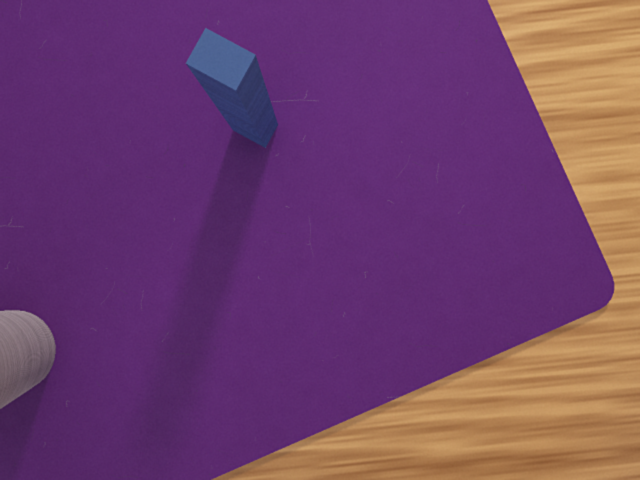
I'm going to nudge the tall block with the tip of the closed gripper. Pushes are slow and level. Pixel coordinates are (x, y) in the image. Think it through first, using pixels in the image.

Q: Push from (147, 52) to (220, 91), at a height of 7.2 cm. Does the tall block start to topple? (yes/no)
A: Center of mass: (241, 100)
The push is 7.2 cm up, and the edge of the base is 1.2 cm past the center of mass.
Tipping takes table friction over about 0.2, and most tables have more.
Answer: yes
